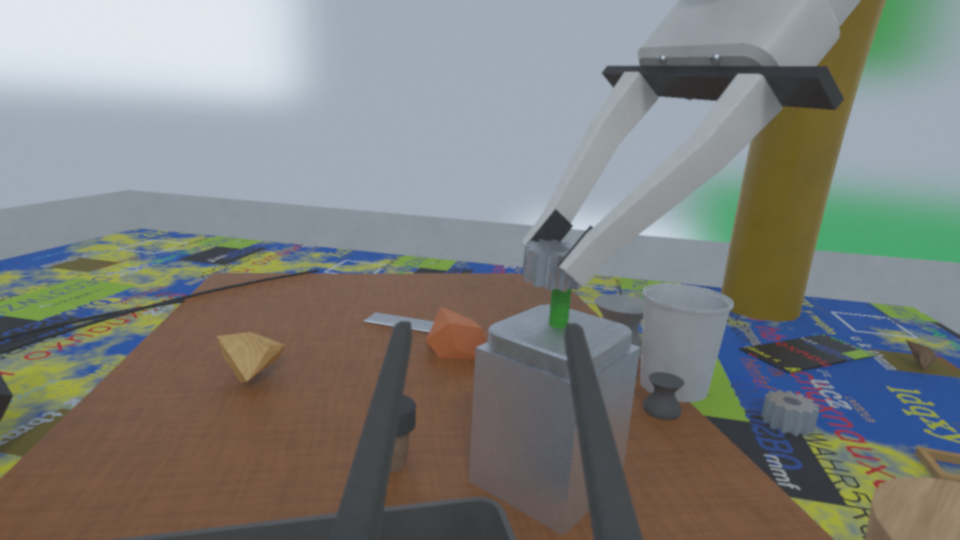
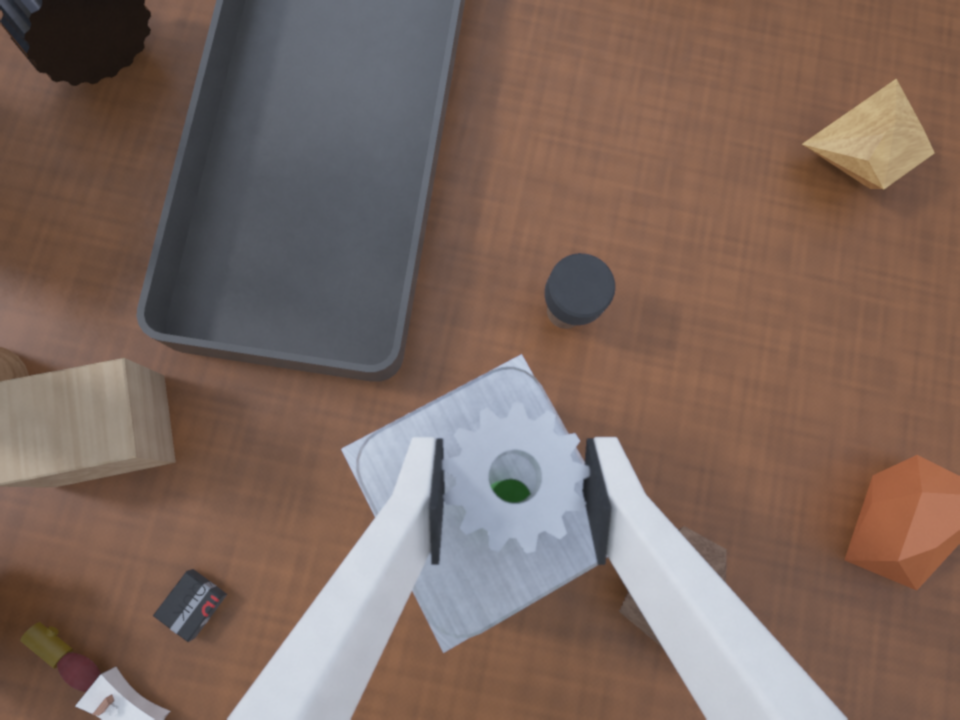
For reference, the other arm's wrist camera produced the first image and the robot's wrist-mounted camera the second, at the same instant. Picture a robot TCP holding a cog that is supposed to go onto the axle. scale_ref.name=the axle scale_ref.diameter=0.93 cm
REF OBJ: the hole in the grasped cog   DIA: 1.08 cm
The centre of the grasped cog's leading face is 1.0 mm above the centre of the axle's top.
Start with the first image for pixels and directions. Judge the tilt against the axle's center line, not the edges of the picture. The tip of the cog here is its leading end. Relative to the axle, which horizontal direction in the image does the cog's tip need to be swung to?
Right

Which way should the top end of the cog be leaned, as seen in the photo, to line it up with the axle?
Left

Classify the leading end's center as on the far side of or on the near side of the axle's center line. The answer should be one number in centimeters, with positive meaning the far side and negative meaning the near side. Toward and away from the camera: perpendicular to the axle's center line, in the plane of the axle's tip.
-0.23

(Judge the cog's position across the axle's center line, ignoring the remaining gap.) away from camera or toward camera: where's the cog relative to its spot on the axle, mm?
toward camera, 2.3 mm

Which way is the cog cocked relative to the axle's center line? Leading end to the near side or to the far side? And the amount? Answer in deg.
2.8 degrees to the far side

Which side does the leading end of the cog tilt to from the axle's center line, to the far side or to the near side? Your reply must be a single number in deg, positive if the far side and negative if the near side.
+2.8
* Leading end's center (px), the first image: (553, 279)
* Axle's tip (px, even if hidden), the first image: (562, 281)
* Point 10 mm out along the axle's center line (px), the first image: (564, 260)
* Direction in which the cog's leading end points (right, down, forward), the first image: [-0.07, 0.95, 0.32]
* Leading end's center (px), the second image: (511, 478)
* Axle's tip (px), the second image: (511, 499)
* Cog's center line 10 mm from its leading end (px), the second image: (514, 477)
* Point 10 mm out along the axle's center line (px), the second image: (515, 500)
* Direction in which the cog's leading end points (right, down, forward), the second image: [0.00, 0.20, 0.98]
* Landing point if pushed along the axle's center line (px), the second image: (511, 478)
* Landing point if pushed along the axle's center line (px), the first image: (553, 281)
